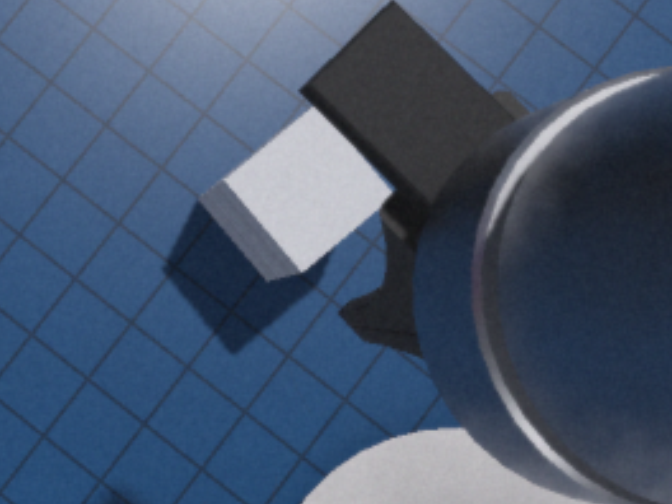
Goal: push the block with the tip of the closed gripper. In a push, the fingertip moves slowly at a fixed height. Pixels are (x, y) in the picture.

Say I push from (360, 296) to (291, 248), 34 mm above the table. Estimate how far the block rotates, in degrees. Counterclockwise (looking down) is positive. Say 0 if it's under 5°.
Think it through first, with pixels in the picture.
In the picture, it goes mostly left.
The center of mass is at (290, 196). Projected to the push's height, it's at (294, 194).
The push's line passes below the center of mass.
Pushing left, below the center of mass, turns it clockwise.
Answer: -19
